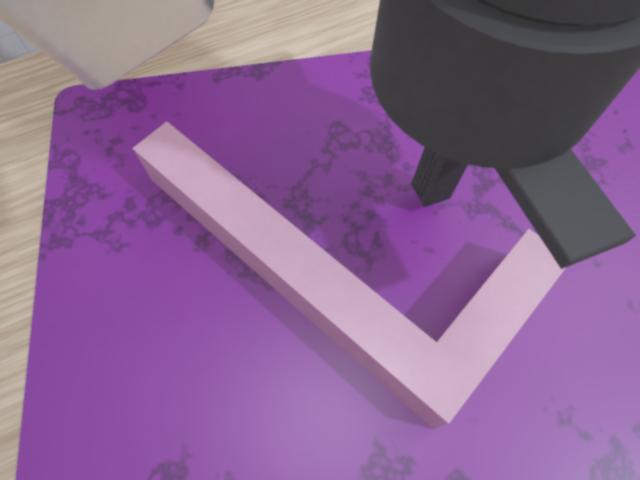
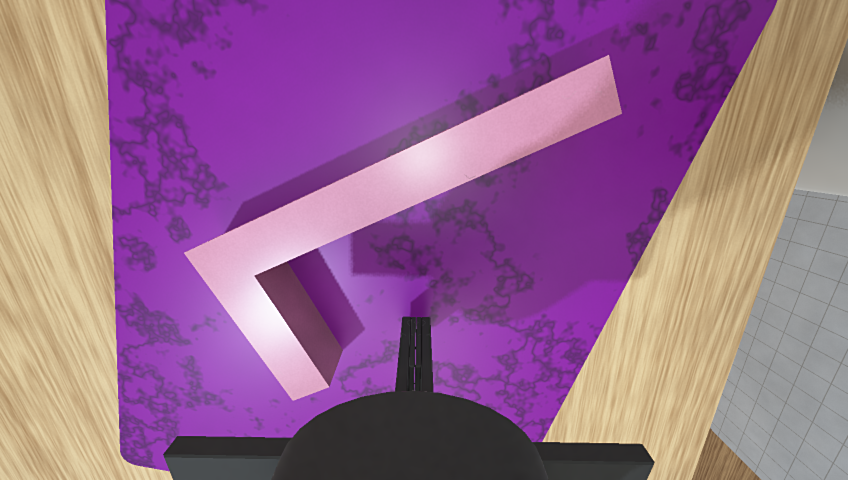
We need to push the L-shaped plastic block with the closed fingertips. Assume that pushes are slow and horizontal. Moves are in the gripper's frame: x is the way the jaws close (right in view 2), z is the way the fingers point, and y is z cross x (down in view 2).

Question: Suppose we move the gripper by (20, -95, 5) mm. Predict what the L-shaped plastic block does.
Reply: It slides, and turns counterclockwise by about 15° (seen from above).

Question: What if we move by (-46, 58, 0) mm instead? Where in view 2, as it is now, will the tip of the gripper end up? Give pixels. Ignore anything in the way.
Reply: (331, 412)
